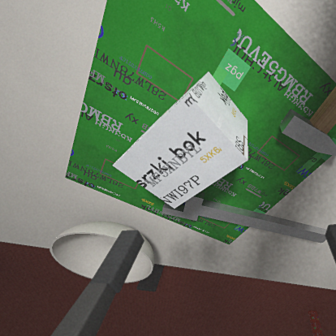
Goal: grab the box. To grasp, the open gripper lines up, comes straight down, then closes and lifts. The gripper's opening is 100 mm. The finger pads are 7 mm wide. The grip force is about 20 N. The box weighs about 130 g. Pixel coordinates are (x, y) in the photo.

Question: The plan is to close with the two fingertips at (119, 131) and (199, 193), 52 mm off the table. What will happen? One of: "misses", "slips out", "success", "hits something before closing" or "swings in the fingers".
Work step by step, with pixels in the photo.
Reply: Way in: clear.
The fingers overlap it by 37 mm from their tips.
Width at the pads: 63 mm
Once gripped, the pads press on it head-on.
Weight: about 130 g
Center of mass: (191, 138), 45 mm horizontally from the middle of where it's gripped
The pads can hold that.
Answer: success
